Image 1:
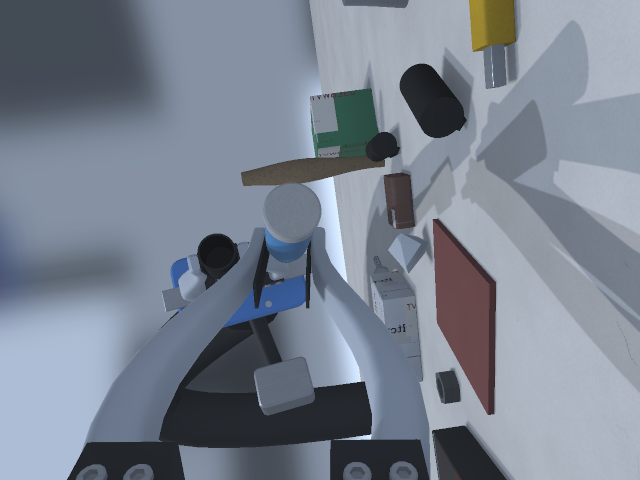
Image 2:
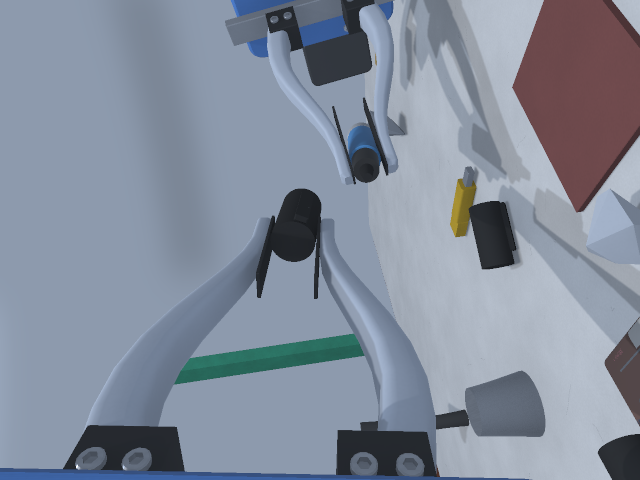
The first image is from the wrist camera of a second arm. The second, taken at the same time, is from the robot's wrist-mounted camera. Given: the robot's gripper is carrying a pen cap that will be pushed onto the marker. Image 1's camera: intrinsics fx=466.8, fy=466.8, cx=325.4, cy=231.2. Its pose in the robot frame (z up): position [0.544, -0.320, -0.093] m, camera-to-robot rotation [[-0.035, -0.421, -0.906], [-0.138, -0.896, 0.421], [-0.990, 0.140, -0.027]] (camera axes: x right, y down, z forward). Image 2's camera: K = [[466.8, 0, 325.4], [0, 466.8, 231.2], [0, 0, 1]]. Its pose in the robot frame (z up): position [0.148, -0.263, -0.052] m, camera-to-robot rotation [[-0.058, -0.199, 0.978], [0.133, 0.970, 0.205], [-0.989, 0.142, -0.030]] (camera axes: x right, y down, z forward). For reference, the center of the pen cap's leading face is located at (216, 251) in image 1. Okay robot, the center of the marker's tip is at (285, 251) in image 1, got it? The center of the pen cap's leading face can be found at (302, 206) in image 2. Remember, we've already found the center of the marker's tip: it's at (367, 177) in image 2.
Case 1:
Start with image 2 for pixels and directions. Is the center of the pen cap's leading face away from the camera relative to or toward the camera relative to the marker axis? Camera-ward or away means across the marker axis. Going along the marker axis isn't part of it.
away
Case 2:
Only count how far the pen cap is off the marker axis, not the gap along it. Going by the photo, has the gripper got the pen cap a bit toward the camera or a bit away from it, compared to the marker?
A bit away from the camera, 9 mm.
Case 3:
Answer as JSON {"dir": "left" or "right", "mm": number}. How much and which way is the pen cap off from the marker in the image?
{"dir": "left", "mm": 29}
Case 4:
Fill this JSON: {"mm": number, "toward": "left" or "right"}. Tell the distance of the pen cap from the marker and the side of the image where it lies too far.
{"mm": 29, "toward": "left"}
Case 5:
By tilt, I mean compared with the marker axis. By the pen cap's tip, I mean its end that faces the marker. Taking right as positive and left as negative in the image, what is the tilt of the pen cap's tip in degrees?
2°
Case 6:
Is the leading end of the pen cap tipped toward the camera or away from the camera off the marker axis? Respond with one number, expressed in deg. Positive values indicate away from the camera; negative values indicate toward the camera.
0
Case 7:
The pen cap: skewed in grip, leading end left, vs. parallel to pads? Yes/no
no
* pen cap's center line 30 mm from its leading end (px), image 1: (221, 261)
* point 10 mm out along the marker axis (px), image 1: (284, 255)
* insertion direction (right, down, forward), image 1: [0.11, -0.20, -0.97]
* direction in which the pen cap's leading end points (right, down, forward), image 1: [0.15, -0.21, -0.97]
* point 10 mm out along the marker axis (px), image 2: (368, 185)
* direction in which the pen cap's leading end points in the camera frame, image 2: [0.06, -0.44, 0.90]
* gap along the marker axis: 12 mm
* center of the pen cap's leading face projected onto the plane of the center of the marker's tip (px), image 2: (304, 195)
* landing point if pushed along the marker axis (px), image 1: (213, 247)
